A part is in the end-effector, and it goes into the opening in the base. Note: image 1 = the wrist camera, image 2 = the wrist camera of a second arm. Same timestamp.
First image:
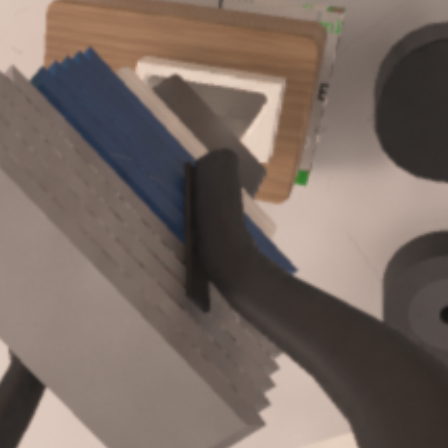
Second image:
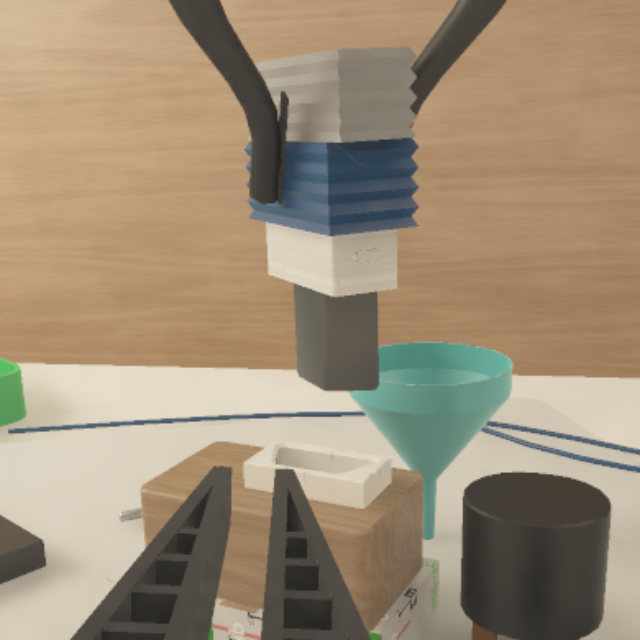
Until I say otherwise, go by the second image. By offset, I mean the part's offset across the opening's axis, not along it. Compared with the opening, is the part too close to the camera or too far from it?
Too close
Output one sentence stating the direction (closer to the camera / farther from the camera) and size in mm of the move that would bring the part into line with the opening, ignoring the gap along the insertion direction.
Move it 2.5 mm farther from the camera.
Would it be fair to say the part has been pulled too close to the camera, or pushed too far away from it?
pulled
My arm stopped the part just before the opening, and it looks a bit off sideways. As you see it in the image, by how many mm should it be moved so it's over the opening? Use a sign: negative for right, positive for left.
+4.9 mm
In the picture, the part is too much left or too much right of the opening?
Too much right
